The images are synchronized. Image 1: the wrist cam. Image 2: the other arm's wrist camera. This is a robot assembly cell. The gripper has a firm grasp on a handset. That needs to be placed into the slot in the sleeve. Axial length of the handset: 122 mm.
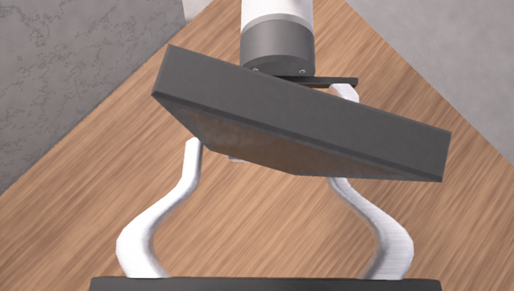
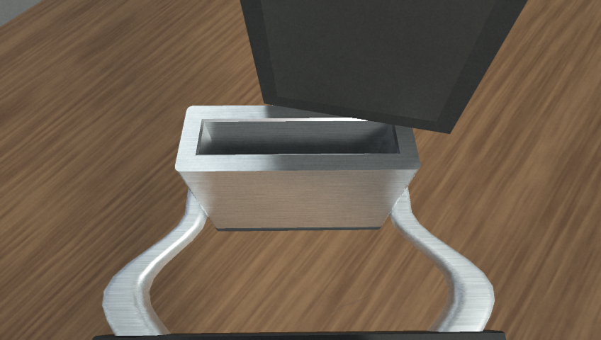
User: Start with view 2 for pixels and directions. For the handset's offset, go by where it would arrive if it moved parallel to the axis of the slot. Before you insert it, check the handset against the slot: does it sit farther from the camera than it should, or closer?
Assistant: Farther

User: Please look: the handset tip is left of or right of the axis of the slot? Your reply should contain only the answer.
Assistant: right

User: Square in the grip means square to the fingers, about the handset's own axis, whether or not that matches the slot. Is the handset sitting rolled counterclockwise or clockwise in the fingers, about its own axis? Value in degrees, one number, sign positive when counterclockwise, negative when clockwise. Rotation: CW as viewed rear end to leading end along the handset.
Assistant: -16

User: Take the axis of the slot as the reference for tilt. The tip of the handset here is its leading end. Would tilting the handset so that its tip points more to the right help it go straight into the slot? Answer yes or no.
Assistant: no

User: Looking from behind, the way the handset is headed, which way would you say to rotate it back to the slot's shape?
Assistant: Counterclockwise.
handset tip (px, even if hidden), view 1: (254, 155)
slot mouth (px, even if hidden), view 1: (282, 141)
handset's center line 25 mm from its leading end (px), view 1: (258, 152)
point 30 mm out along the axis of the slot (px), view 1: (289, 135)
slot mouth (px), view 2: (297, 135)
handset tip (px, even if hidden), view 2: (354, 107)
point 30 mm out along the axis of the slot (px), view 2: (297, 50)
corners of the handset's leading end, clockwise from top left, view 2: (275, 84), (447, 111), (445, 132), (267, 103)
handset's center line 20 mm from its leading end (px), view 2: (362, 52)
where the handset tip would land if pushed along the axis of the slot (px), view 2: (354, 111)
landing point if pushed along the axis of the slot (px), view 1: (254, 155)
